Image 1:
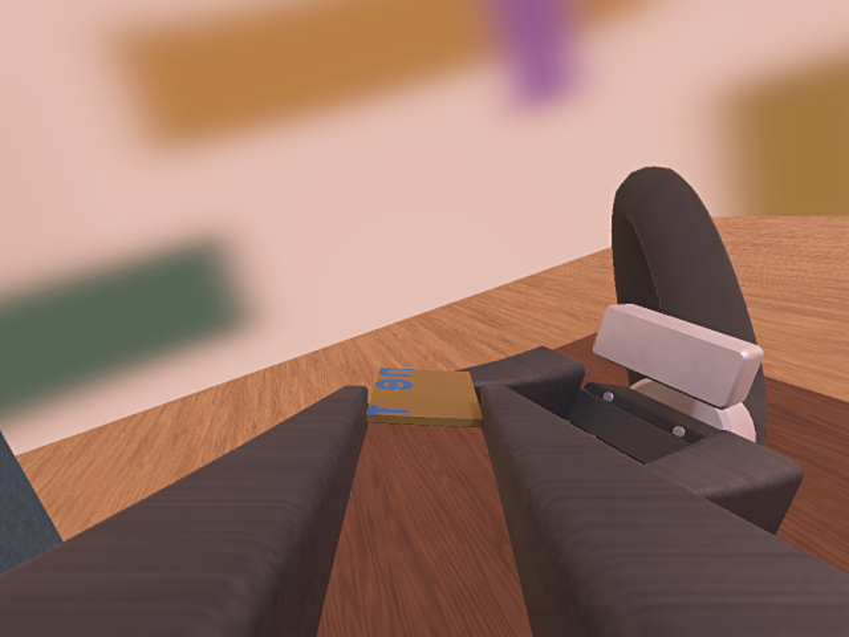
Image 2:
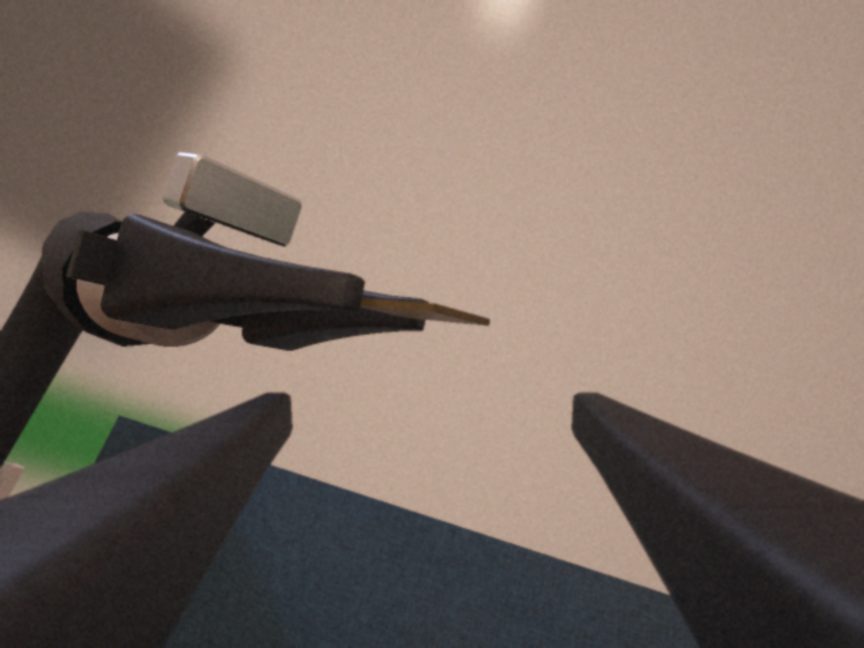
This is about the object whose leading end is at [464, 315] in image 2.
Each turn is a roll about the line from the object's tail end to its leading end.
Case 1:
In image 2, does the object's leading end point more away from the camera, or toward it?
Toward
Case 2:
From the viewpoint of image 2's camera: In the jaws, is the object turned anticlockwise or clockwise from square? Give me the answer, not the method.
Anticlockwise
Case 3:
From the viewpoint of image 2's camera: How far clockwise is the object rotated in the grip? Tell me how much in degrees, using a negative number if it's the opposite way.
-3
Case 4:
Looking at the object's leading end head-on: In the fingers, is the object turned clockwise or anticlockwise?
Anticlockwise
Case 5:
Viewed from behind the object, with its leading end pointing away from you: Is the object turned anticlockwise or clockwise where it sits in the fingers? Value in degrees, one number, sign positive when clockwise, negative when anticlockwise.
3
